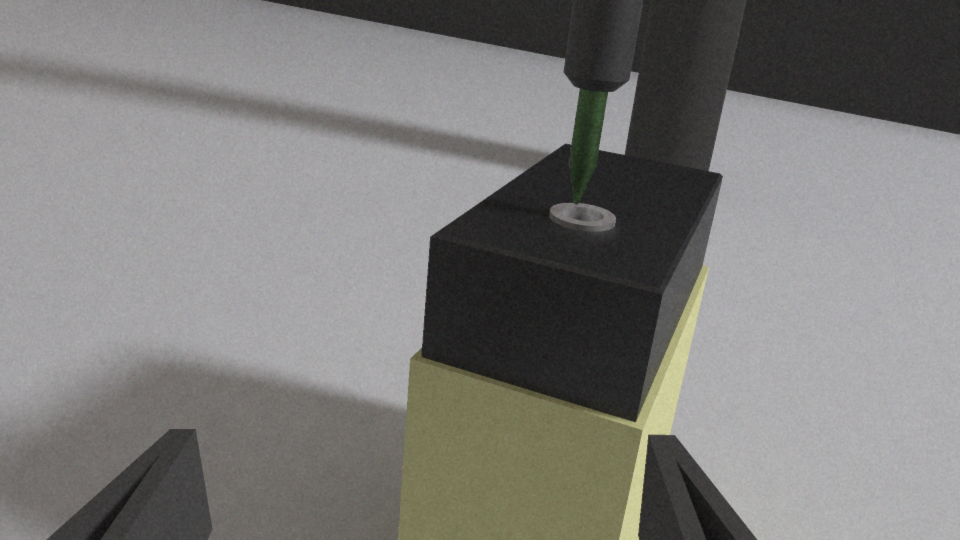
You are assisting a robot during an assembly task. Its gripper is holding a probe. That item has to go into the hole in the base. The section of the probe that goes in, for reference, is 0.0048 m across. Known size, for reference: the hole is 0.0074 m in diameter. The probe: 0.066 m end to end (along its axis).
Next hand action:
Swing the probe's top 3° towards the camera, pivoting on its leading end. Move the probe 1.5 mm right. Then slide it straight in.
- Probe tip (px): (576, 203)
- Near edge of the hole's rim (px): (581, 220)
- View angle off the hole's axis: 71°
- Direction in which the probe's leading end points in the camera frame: [-0.10, 0.92, 0.37]
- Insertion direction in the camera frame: [-0.09, 0.91, 0.41]
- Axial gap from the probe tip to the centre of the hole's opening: 1.7 mm
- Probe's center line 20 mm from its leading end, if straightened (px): (593, 90)
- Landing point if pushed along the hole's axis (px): (574, 213)
